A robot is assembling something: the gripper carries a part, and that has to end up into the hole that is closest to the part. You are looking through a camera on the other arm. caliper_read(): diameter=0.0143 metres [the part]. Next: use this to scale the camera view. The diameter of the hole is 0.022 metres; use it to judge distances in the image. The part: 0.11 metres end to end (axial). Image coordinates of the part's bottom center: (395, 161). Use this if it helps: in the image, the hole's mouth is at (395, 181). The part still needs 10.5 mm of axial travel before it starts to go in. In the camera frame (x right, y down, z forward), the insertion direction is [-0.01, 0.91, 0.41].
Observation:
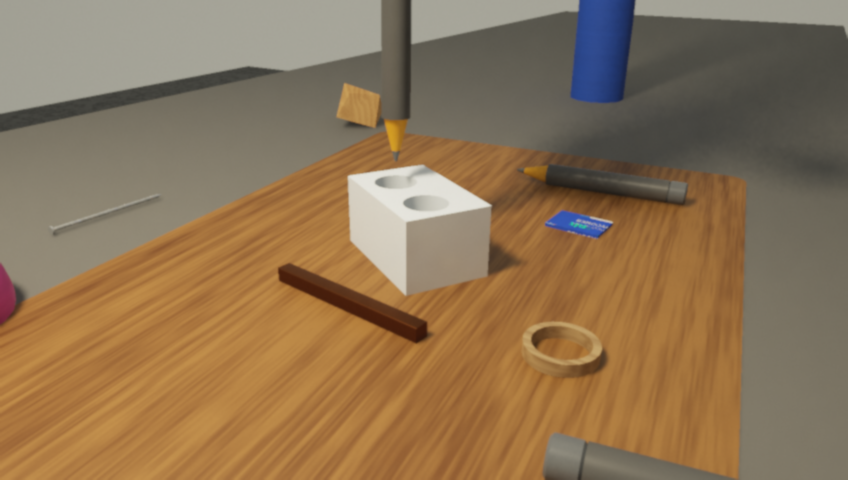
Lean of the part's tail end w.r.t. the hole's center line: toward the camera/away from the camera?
away
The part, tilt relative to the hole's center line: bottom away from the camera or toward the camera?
toward
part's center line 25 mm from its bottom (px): (396, 111)
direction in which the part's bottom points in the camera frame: [-0.02, 0.94, 0.35]
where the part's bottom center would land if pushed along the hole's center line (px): (396, 180)
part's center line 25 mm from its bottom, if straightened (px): (395, 111)
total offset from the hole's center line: 1.9 mm
